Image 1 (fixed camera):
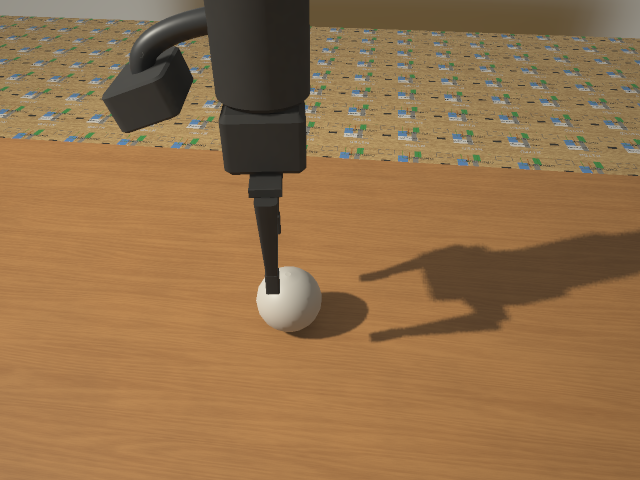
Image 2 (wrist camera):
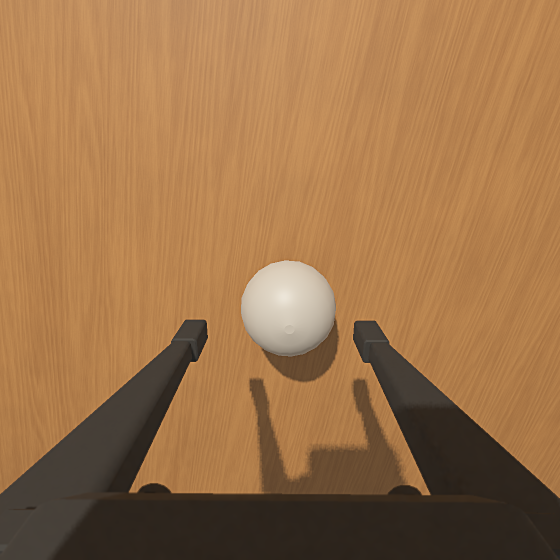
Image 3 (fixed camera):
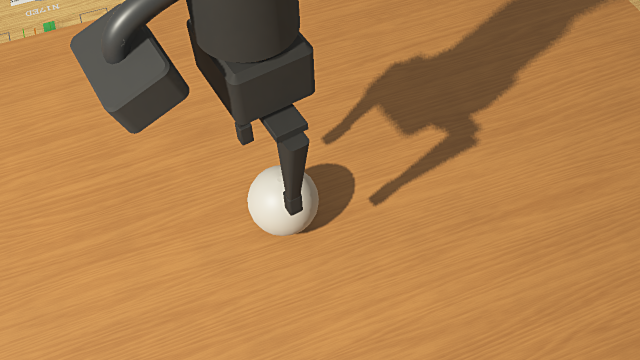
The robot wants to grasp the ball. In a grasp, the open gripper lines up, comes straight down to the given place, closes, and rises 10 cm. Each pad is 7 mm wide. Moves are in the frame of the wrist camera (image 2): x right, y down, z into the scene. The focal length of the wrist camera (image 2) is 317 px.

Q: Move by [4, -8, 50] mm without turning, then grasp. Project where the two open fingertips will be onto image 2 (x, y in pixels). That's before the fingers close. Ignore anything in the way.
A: [234, 301] and [339, 302]

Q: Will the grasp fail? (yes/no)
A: no

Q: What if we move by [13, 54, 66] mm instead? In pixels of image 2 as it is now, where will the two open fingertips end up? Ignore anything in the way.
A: [252, 399] and [348, 400]
